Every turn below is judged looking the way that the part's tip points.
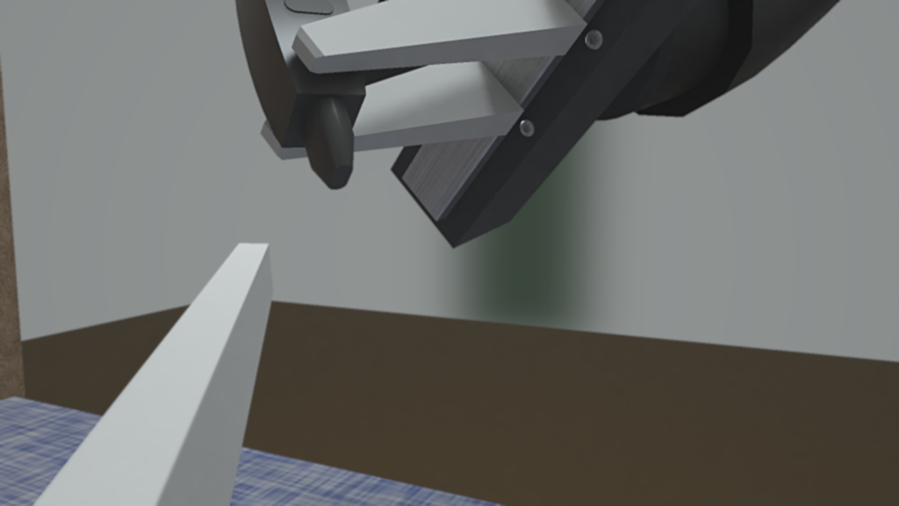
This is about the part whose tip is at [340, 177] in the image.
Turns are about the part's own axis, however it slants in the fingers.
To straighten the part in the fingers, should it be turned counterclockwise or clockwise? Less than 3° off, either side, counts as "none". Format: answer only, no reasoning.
Counterclockwise

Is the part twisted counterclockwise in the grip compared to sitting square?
No
